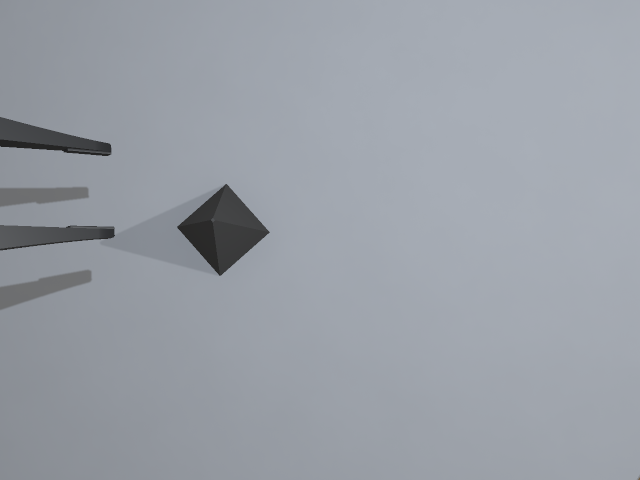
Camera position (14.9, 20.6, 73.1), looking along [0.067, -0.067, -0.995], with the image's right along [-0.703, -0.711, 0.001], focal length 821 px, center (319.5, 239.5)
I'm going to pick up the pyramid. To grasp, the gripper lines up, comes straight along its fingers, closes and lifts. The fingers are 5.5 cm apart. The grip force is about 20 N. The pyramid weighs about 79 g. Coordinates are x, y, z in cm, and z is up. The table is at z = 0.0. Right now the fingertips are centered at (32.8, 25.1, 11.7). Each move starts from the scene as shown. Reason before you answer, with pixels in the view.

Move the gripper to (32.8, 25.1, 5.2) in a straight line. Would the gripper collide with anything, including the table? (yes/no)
Path of the gripper's tip: (111, 191) to (130, 203)
Height above the table: 11.7 cm to 5.2 cm
Nothing is in the way.
Answer: no

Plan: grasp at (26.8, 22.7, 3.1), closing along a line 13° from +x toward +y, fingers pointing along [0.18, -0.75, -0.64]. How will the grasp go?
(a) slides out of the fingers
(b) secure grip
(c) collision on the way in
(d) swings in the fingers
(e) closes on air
Open fingertips: (177, 219) and (231, 253)
Their height above the table: 3.1 cm
Way in: clear.
The fingers overlap it by 0.7 cm from their tips.
They meet a corner or a slope.
That's too steep for friction to hold.
Answer: a

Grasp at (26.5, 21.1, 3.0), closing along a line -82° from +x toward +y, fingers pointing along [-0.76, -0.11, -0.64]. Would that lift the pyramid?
Open fingertips: (200, 251) and (240, 200)
Their height above the table: 3.0 cm
Way in: clear.
The fingers overlap it by 2.1 cm from their tips.
Width at the pads: 3.7 cm
Once gripped, the pads press on it about 25° from head-on.
Weight: about 79 g
Center of mass: (220, 227)
The pads can hold that.
Answer: Yes

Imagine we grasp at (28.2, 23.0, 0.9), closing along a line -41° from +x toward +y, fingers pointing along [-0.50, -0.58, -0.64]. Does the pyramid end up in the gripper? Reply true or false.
Open fingertips: (193, 200) and (196, 261)
Their height above the table: 0.9 cm
Way in: clear.
The fingers overlap it by 1.2 cm from their tips.
They meet a corner or a slope.
That's too steep for friction to hold.
Answer: false

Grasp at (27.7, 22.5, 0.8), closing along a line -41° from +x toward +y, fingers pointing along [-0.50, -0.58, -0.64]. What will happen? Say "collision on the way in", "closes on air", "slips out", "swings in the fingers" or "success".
Open fingertips: (201, 200) and (204, 261)
Their height above the table: 0.8 cm
Way in: clear.
The fingers overlap it by 1.8 cm from their tips.
They meet a corner or a slope.
That's too steep for friction to hold.
Answer: slips out

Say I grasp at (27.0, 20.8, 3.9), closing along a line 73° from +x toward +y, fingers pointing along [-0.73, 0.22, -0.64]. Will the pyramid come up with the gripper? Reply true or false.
Open fingertips: (189, 234) and (246, 204)
Their height above the table: 3.9 cm
Way in: clear.
The fingers overlap it by 1.3 cm from their tips.
Width at the pads: 3.0 cm
Once gripped, the pads press on it about 25° from head-on.
Weight: about 79 g
Center of mass: (220, 227)
The pads can hold that.
Answer: true
